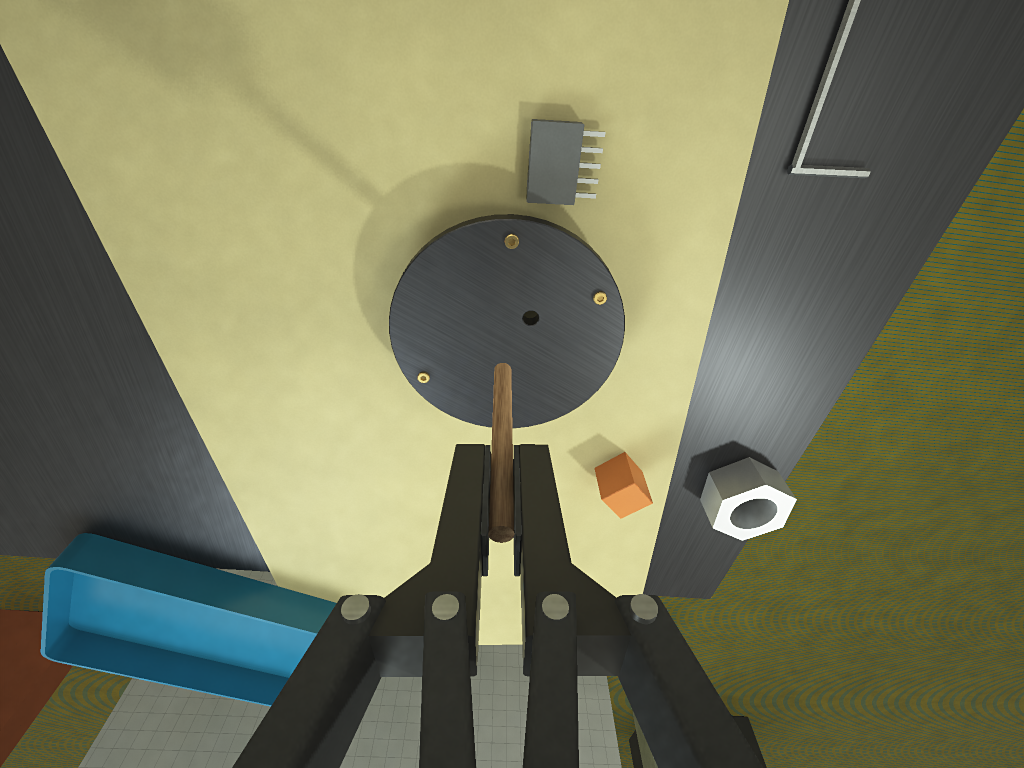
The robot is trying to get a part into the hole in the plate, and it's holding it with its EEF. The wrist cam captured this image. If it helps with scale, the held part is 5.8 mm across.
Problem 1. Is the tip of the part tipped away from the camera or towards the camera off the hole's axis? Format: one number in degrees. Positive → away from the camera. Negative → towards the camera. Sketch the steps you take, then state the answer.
If it were straight, the part would be seen about 33° from end-on
It's seen about 33° from end-on
Its back end leans 33 - 33 = 0°
So: 0
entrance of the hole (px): (530, 318)
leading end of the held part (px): (502, 370)
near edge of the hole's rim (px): (530, 311)
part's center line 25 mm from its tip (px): (502, 415)
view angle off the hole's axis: 27 degrees
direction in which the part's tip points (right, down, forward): [-0.01, -0.57, 0.82]
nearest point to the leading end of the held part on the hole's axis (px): (535, 362)
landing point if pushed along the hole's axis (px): (503, 324)
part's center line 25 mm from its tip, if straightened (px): (502, 415)
